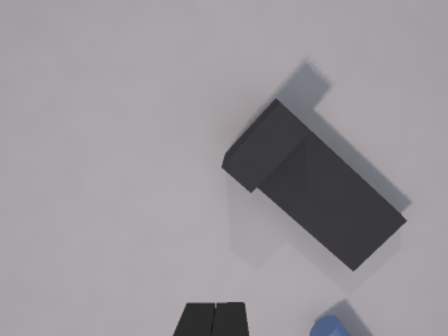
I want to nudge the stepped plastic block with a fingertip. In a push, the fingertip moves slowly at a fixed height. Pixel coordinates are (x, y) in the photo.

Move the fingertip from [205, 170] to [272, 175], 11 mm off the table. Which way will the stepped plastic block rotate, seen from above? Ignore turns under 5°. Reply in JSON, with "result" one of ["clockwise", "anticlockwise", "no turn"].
{"result": "clockwise"}
